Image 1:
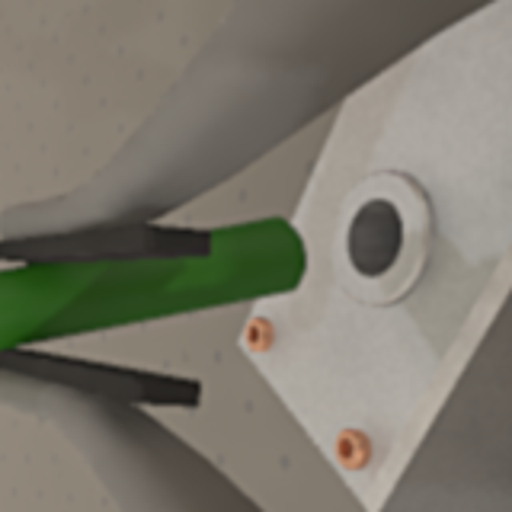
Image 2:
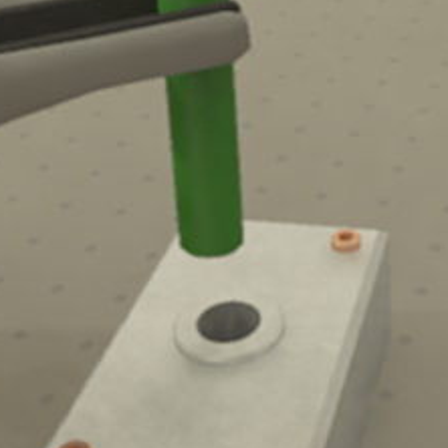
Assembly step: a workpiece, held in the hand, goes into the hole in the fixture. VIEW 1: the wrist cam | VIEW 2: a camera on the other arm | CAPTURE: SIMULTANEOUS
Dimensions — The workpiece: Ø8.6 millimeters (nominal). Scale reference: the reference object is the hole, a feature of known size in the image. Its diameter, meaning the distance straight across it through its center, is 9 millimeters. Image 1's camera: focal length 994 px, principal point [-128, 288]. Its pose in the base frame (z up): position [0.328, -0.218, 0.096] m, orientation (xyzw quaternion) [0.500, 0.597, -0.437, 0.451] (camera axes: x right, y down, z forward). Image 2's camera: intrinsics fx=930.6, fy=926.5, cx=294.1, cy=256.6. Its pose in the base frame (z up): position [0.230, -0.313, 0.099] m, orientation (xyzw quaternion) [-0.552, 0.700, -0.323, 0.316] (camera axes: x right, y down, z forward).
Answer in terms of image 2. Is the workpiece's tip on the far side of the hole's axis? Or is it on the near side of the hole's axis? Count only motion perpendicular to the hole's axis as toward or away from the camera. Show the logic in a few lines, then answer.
Image 2: tip at [212, 250], hole at [228, 321]
Image 1: tip at [290, 252], hole at [374, 238]
Let g be the gap along the axis, d the offset away from image 2's camera, and s the offset to the right in image 2
s ≈ -0.5 mm
In image 2 it looks 9.6 mm out along the axis: 0.77 g + 0.64 d = 9.6
In image 1 it looks 2.4 mm across the axis (down is positive): 1.0 d - 0.03 s = 2.4
Solving: g = 10.5 mm, d = 2.4 mm
Answer: Far side
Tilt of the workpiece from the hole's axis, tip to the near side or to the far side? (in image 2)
Near side
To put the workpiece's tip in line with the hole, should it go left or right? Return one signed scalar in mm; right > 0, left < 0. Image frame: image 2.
0.5
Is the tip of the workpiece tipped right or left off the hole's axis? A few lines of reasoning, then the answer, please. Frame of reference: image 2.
Tip at [212, 250]
20 mm back along its center line: [201, 98]
If it were straight, that would be at [188, 114]
The difference has a component of 15.2 px right
At about 8.28 px/mm, that's 15.2 / 8.28 = 1.8 mm
Its back end leans asin(1.8 / 20) = 5° that way, so its tip points left
Answer: Left
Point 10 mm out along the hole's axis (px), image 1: [295, 230]
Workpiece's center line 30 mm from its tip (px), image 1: [26, 305]
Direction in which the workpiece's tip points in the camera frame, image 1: [0.98, -0.19, 0.08]
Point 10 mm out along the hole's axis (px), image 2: [218, 262]
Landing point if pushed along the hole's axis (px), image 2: [222, 311]
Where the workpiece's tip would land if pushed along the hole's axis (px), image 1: [373, 260]
